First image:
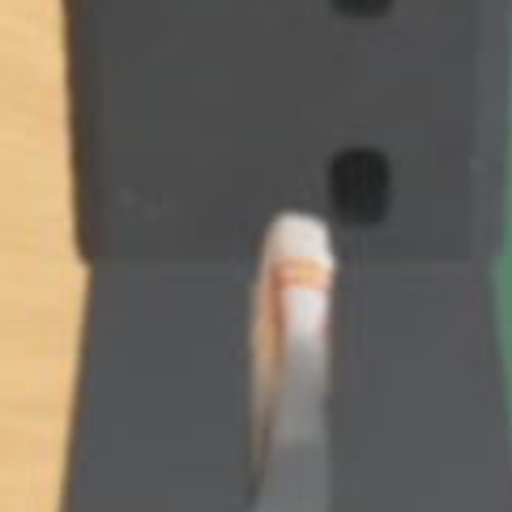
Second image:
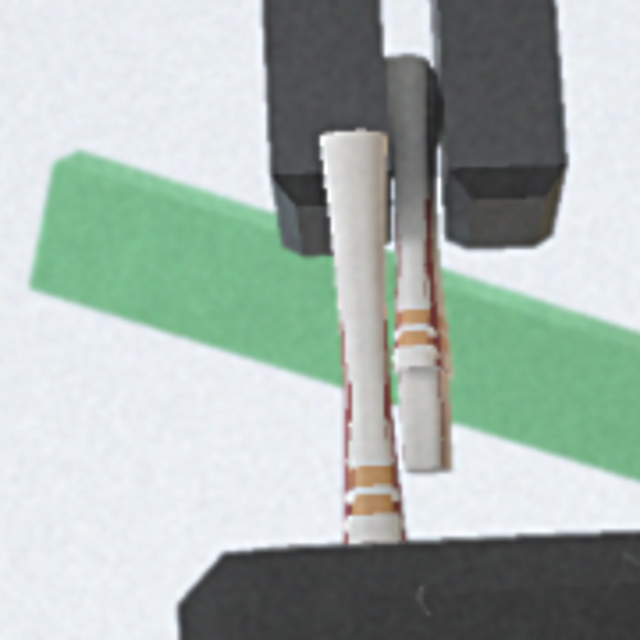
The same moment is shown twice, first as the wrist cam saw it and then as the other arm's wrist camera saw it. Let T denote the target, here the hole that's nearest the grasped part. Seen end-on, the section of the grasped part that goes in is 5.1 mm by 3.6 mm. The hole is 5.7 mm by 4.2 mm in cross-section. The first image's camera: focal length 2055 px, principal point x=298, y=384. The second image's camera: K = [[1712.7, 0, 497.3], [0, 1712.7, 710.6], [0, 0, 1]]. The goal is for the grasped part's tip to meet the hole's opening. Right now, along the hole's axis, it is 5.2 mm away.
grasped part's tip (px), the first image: x=293, y=251
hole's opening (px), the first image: x=359, y=188
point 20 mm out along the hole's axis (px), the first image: x=369, y=310
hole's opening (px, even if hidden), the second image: x=376, y=541
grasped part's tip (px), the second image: x=428, y=471
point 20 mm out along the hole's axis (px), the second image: x=362, y=277
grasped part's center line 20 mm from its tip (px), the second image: x=416, y=213
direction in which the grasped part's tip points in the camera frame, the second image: [0.04, 1.00, 0.05]
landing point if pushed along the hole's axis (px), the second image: x=431, y=538
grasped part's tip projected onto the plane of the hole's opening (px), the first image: x=293, y=221
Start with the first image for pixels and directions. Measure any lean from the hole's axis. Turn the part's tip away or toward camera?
away
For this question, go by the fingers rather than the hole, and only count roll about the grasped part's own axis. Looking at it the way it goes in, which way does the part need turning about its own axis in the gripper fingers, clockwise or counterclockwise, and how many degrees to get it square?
12° counterclockwise
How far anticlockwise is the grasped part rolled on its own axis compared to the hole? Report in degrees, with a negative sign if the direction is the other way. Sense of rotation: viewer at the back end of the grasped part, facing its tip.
-12
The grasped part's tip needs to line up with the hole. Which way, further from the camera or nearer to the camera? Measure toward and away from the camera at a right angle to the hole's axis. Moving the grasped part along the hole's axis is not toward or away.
nearer
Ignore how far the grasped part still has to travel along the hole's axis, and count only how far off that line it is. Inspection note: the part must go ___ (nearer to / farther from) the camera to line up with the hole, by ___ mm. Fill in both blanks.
Nearer to, 2.2 mm
